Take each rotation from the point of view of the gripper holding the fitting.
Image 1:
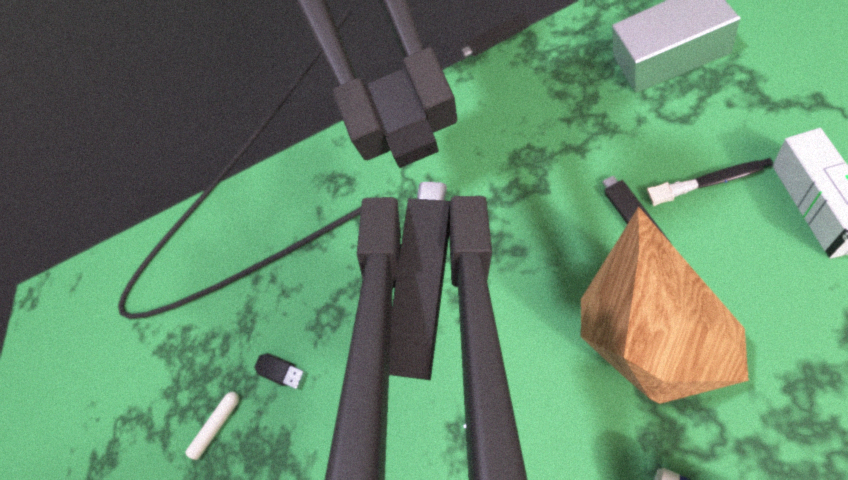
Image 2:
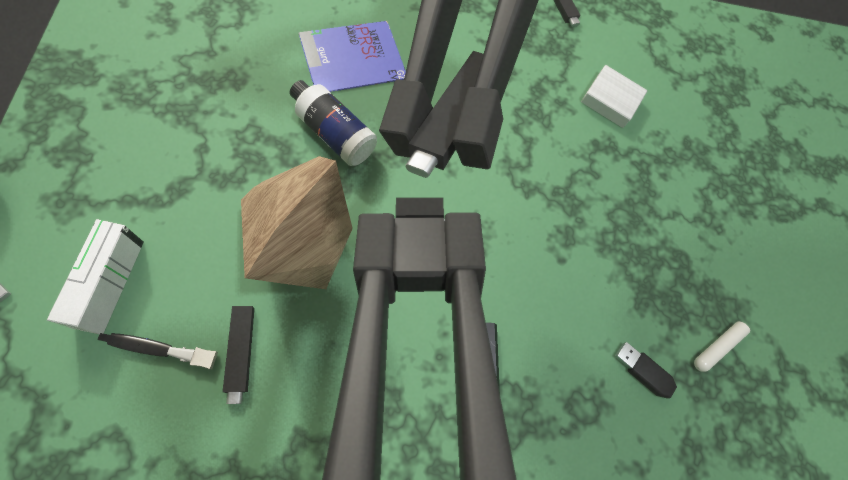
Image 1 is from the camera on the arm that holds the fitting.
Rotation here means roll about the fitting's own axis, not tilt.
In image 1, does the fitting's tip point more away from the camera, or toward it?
away
